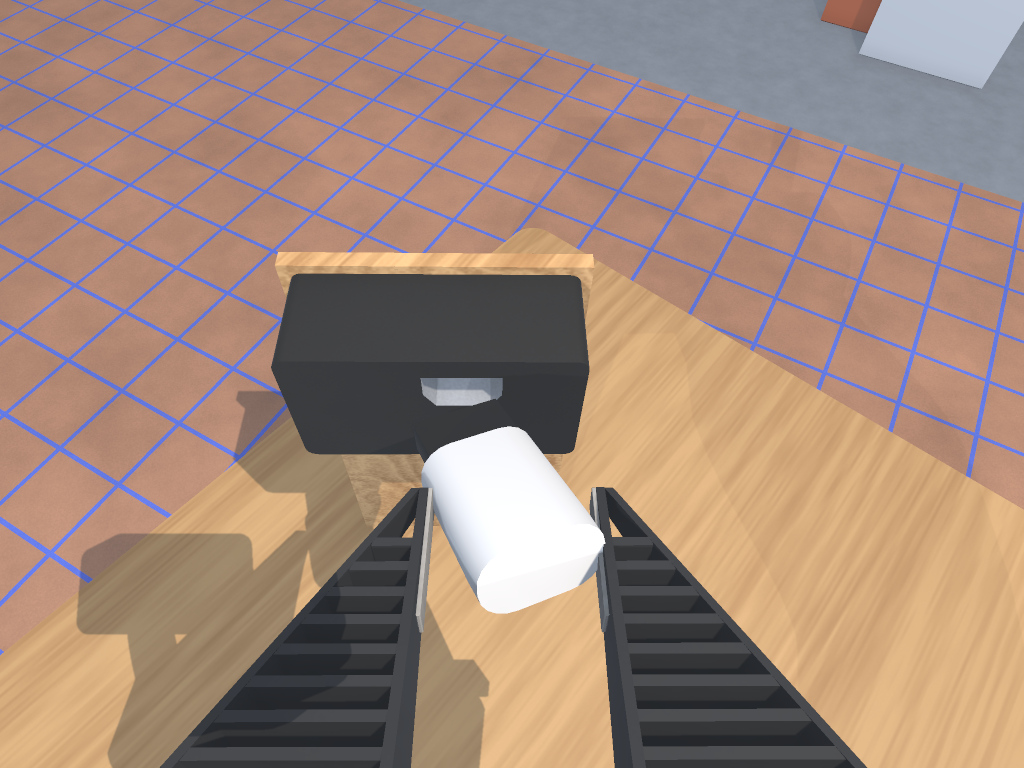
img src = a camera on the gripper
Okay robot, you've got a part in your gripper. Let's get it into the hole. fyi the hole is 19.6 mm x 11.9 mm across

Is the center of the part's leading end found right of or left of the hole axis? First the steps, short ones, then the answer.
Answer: Tip at [457, 431], hole at [462, 392]
Gap along the axis ≈ 16.4 mm
Pushed straight in, it lands at [459, 372]
Its miss has a component of 3.5 px left
Scale that way ≈ 4.15 px/mm
Offset = 3.5 / 4.15 = 0.8 mm
So: left
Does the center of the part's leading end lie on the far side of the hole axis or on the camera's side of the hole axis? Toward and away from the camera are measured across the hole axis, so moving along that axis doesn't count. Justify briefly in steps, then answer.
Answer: Tip at [457, 431], hole at [462, 392]
Gap along the axis ≈ 16.4 mm
Pushed straight in, it lands at [459, 372]
Its miss has a component of 19.8 px towards the camera
Scale that way ≈ 2.38 px/mm
Offset = 19.8 / 2.38 = 8.3 mm
So: camera's side
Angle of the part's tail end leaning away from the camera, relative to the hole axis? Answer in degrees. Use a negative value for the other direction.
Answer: -26
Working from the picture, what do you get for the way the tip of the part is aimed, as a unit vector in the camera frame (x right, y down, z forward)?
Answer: [-0.38, -0.46, 0.80]
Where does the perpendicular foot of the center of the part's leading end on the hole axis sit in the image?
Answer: [460, 450]
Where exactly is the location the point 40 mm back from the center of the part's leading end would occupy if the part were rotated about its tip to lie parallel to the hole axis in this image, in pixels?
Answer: [451, 611]
